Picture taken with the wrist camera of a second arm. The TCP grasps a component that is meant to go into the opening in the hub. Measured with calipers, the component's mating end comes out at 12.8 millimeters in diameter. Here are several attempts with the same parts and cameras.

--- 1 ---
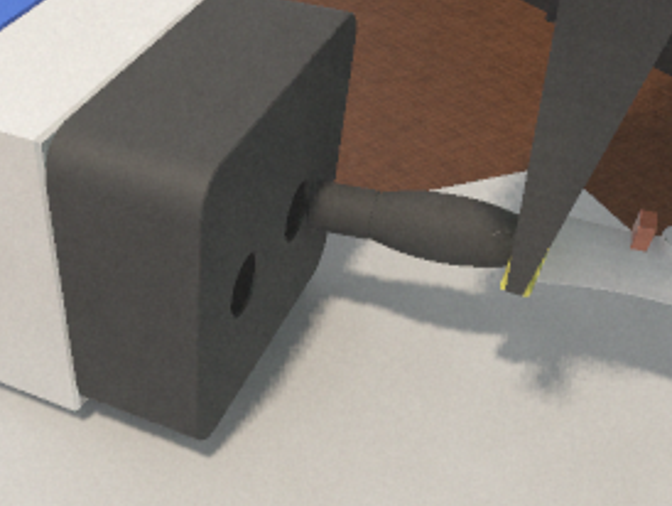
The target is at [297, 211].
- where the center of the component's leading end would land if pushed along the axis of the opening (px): [312, 203]

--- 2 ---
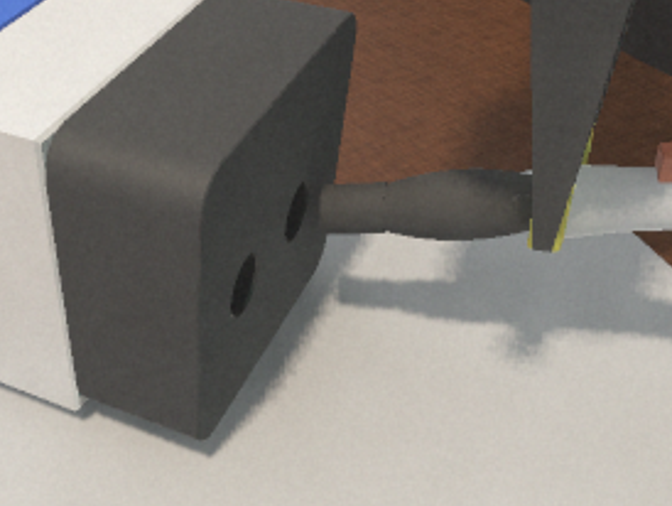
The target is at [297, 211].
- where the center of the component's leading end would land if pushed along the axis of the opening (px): [308, 205]

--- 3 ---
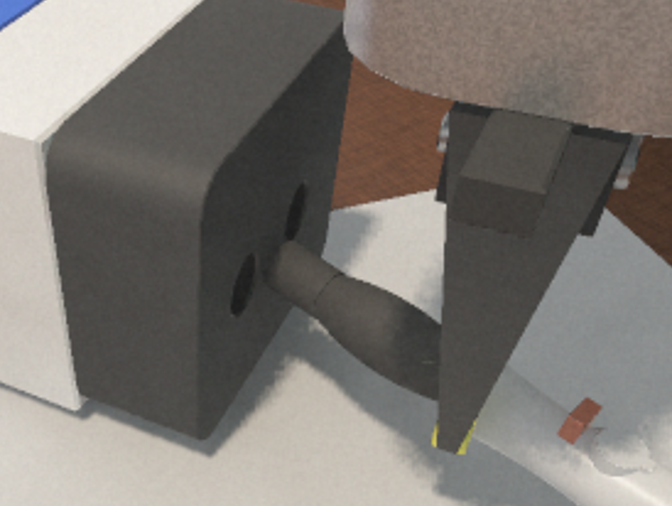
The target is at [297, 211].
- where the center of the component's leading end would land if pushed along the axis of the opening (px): [271, 260]

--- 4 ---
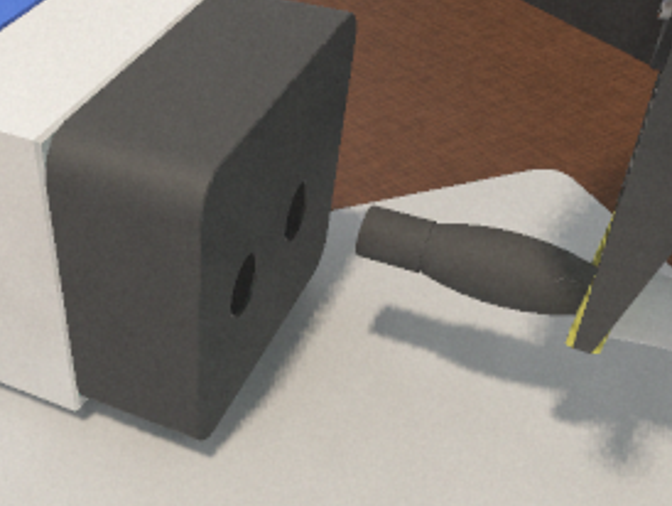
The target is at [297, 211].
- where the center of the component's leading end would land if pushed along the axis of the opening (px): [297, 211]

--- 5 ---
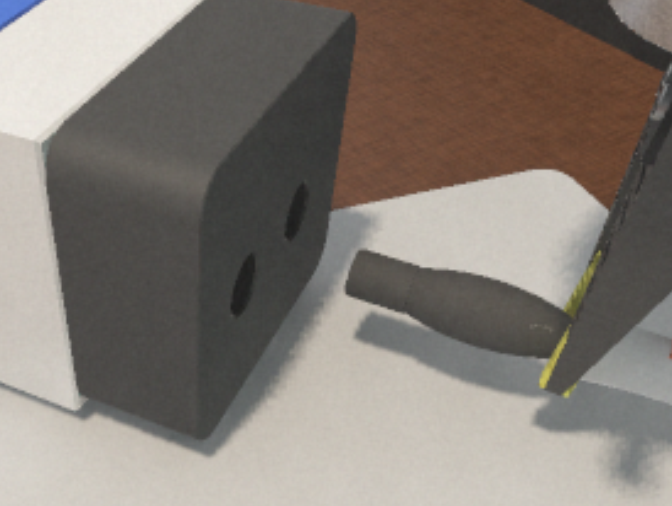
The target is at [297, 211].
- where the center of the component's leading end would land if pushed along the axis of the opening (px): [294, 254]

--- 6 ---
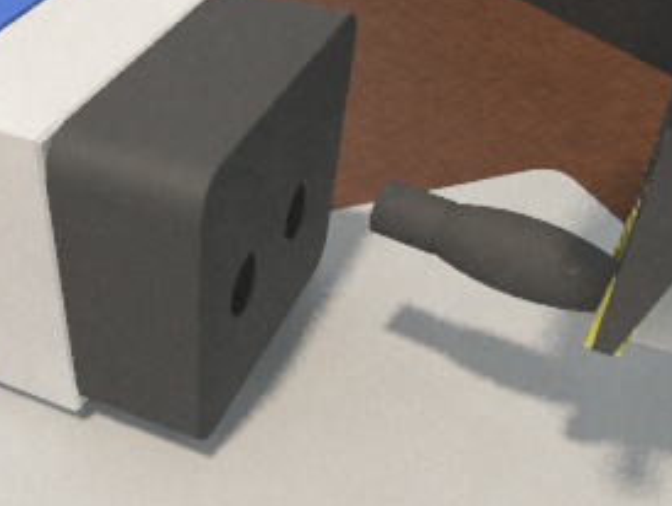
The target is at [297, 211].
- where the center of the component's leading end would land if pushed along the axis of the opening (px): [299, 183]

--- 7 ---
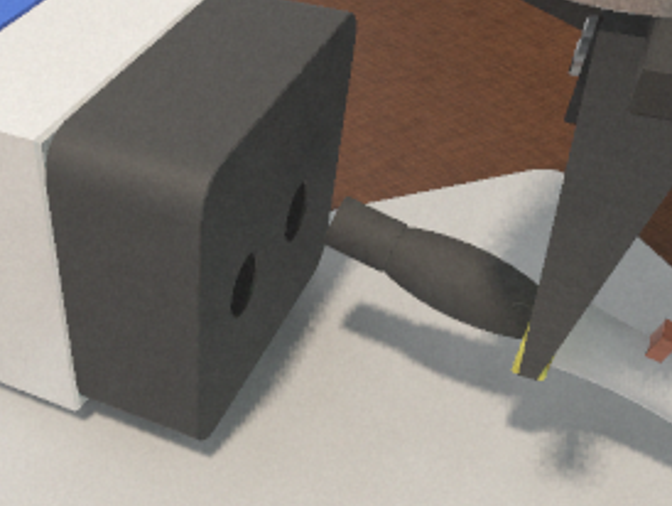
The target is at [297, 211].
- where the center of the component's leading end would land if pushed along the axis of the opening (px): [293, 208]

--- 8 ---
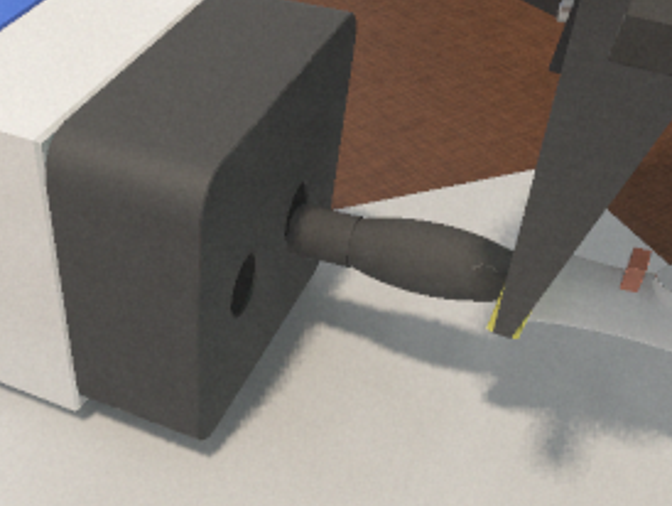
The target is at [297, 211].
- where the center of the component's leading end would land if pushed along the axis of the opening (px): [293, 228]
